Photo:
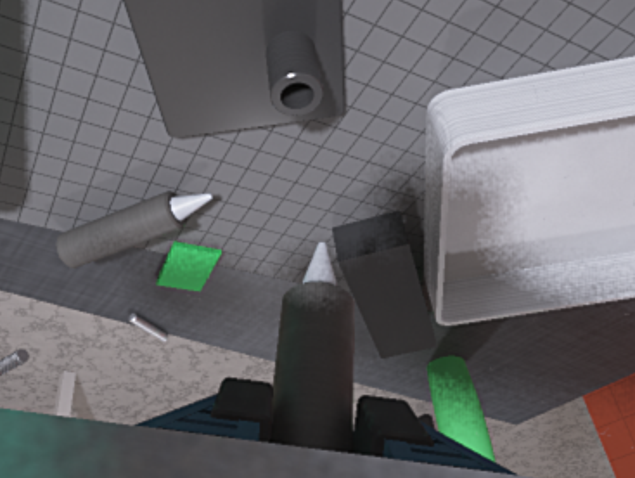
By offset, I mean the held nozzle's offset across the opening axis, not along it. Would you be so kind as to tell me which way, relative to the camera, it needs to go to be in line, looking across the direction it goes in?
Away from the camera
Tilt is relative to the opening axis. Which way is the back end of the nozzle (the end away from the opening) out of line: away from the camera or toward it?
Toward it
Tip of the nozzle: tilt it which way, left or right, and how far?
9.6° to the left
